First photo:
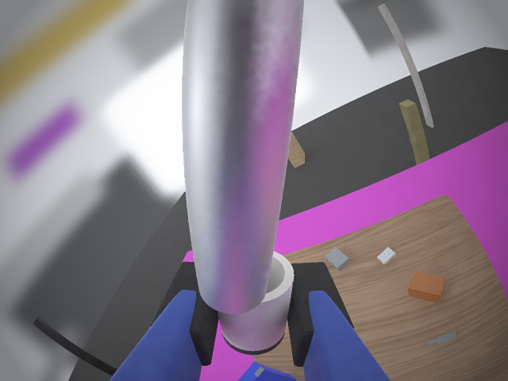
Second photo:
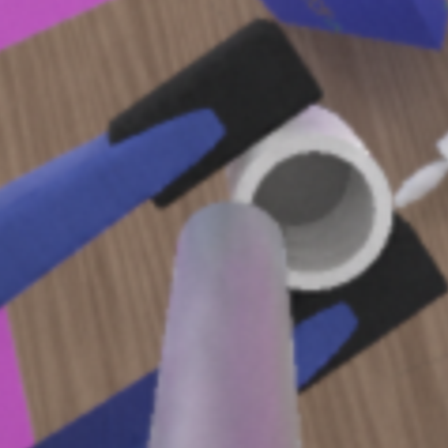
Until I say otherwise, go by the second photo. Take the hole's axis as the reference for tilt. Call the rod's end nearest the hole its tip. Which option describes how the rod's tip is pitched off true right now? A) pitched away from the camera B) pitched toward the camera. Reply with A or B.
B

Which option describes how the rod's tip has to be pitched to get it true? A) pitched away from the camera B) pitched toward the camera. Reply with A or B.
A

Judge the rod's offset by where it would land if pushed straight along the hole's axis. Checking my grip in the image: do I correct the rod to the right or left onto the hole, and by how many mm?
Right, 10.1 mm

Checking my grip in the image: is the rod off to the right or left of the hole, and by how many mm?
Left, 10.1 mm

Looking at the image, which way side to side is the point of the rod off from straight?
Right
